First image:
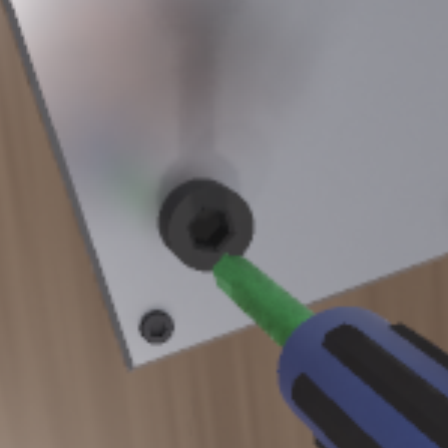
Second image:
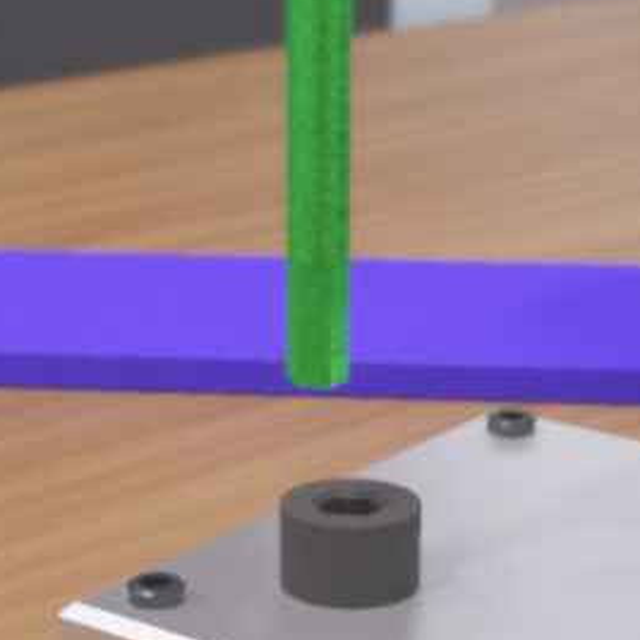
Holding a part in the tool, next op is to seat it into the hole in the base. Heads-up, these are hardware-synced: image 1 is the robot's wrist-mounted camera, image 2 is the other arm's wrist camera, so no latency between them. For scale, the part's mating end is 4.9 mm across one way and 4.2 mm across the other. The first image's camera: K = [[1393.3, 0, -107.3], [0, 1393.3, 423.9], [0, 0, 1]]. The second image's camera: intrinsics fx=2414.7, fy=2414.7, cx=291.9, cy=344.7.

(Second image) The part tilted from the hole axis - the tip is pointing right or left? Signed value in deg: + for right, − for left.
0

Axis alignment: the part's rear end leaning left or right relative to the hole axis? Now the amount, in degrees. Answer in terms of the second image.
0 degrees

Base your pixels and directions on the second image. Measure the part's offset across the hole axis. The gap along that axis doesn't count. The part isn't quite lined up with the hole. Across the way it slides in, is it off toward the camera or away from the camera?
toward

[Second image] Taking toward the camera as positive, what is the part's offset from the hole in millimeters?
1.9 mm
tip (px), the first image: (230, 271)
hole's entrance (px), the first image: (211, 229)
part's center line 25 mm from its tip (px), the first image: (287, 321)
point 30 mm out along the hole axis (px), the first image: (274, 279)
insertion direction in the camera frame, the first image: [-0.02, -0.32, 0.95]
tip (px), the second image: (317, 380)
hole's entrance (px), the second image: (350, 502)
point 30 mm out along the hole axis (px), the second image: (354, 133)
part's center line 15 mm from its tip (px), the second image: (318, 193)
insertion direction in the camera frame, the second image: [0.00, 0.96, 0.29]
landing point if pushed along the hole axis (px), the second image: (316, 510)
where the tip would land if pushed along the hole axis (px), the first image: (210, 253)

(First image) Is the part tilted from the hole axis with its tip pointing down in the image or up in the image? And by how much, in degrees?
0 degrees

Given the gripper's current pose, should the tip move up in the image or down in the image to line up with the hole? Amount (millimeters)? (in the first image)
3.3 mm up

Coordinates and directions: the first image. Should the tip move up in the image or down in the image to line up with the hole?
up
